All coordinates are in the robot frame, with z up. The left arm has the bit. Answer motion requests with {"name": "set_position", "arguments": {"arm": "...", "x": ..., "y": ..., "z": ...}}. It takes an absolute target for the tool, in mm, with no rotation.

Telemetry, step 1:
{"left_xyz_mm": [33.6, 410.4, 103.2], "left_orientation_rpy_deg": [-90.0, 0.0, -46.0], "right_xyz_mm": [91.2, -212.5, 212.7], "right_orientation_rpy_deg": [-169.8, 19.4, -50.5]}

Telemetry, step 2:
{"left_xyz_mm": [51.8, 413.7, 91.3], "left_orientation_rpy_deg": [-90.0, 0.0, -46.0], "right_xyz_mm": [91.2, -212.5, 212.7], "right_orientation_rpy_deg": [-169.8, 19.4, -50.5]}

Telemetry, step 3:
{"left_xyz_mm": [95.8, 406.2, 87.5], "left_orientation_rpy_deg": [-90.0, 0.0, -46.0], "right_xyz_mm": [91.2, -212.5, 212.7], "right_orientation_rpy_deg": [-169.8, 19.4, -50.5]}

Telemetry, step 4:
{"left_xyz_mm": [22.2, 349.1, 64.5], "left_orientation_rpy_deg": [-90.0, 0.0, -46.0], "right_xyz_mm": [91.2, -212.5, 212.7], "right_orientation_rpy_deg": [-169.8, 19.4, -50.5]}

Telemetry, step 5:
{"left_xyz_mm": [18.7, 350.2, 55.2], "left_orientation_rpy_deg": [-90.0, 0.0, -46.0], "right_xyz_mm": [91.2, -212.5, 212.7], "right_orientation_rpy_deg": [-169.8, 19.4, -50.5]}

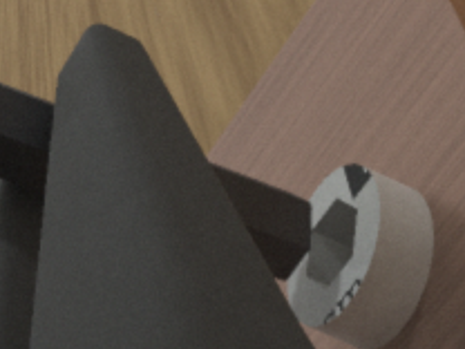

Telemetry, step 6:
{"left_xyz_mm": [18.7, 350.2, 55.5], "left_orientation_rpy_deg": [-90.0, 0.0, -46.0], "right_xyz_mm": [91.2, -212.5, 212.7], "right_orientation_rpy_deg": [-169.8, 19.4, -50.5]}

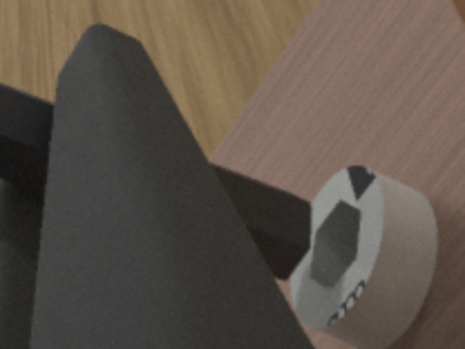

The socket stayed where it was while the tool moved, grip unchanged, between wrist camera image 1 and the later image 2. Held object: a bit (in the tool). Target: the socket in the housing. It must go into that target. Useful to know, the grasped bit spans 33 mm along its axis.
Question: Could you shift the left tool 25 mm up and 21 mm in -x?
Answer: {"name": "set_position", "arguments": {"arm": "left", "x": -2.3, "y": 350.2, "z": 80.5}}
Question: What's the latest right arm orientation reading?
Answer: [-169.8, 19.4, -50.5]
